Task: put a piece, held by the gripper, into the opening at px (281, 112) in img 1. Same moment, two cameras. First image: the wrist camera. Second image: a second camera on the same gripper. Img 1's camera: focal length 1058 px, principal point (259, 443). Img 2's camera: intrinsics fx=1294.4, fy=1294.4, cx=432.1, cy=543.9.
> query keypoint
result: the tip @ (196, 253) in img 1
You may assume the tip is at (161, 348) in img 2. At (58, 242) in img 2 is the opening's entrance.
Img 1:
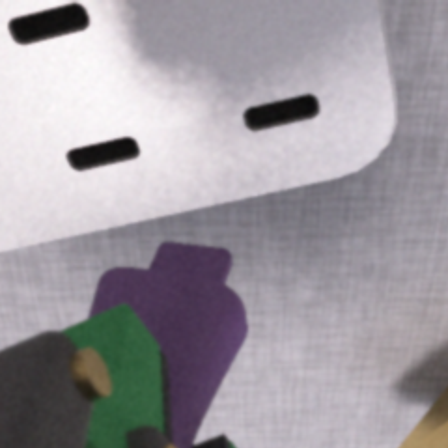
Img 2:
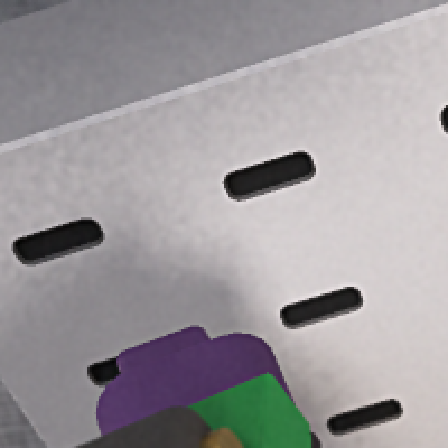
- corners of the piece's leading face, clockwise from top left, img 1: (160, 240), (230, 248), (232, 265), (163, 257)
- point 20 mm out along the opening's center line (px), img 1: (288, 190)
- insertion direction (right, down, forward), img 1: [-0.04, -0.77, 0.64]
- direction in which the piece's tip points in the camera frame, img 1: [0.25, -0.78, 0.57]
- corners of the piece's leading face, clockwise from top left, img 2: (115, 353), (200, 322), (206, 344), (122, 374)
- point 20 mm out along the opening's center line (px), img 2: (53, 337)
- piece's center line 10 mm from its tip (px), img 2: (188, 396)
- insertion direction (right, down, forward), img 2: [-0.16, -0.74, 0.65]
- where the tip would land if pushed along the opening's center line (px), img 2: (156, 208)
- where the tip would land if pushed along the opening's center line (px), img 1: (196, 134)
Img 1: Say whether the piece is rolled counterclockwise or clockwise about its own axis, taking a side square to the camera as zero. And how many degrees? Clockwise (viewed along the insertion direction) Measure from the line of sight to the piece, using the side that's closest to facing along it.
24 degrees counterclockwise
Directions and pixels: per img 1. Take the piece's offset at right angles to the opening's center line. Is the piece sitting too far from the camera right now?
Yes
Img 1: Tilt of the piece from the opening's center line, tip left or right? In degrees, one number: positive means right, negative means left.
17
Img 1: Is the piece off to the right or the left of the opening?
It's off to the left.
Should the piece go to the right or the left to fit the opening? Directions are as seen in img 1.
It should go to the right.
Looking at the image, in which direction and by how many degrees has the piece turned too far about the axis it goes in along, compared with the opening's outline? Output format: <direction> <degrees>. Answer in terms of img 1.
clockwise 9
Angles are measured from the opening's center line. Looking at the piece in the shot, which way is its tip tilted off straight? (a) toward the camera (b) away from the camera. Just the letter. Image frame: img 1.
a
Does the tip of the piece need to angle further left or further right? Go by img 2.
Further right
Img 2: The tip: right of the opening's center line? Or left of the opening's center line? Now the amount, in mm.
12.5 mm right
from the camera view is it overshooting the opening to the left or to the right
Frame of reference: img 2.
to the right
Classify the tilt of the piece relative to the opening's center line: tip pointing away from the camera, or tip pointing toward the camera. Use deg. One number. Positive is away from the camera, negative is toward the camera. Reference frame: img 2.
7
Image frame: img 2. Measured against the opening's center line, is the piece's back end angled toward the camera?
yes
